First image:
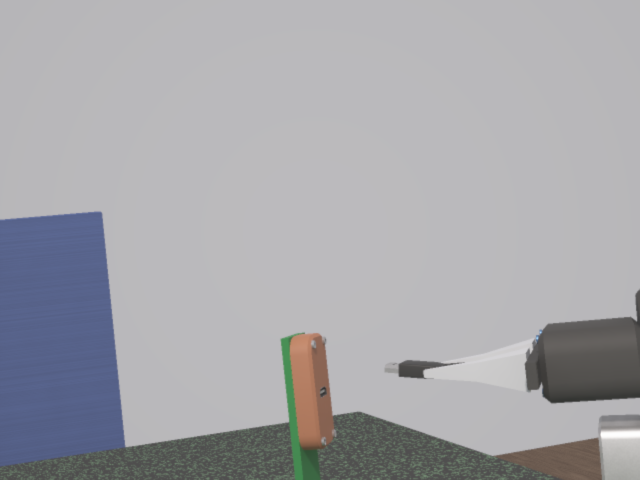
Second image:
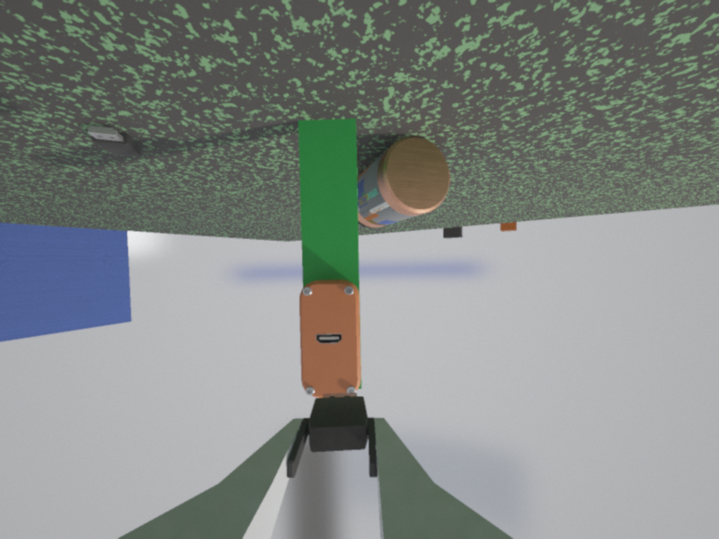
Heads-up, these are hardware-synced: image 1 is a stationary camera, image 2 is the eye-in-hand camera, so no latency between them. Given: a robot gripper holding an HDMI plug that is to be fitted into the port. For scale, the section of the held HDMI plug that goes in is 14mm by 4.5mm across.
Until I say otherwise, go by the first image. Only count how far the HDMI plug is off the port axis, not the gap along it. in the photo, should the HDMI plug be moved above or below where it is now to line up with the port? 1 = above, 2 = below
2
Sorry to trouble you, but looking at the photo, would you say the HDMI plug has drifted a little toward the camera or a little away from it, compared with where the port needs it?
toward
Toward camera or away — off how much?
11.6 mm toward the camera.
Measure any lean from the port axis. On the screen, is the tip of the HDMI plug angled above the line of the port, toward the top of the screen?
Yes
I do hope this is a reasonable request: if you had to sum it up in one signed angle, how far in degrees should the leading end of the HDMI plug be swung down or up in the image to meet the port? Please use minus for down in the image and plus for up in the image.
-8°
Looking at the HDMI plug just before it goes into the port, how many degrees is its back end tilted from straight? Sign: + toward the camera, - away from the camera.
+3°
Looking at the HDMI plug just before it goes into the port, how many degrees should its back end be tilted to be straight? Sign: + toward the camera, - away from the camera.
-3°
